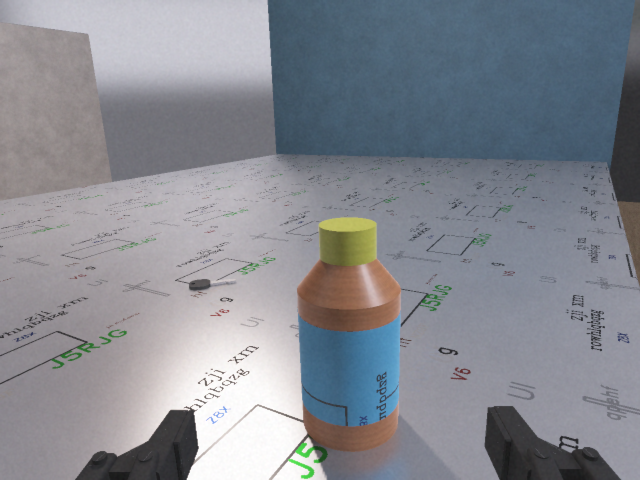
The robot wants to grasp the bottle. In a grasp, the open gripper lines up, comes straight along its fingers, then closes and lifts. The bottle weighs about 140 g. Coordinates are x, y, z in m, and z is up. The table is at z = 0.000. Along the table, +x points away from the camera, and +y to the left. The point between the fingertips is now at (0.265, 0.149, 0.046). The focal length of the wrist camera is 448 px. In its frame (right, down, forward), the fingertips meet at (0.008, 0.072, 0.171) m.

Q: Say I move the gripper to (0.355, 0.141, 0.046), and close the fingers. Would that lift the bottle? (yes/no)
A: yes

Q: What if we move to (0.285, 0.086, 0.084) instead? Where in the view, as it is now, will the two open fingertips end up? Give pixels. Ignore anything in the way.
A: (355, 312) and (634, 307)

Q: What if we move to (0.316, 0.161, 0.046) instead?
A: (200, 359) and (424, 356)

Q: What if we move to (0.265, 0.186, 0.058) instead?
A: (98, 407) and (389, 403)

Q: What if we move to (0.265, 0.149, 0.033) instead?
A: (200, 457) and (483, 455)

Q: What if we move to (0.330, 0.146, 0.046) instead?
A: (236, 346) and (447, 342)

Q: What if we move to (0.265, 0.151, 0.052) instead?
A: (189, 417) and (480, 414)

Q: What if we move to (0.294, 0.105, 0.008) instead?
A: (316, 452) and (553, 450)

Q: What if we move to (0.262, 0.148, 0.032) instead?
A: (203, 465) and (489, 462)
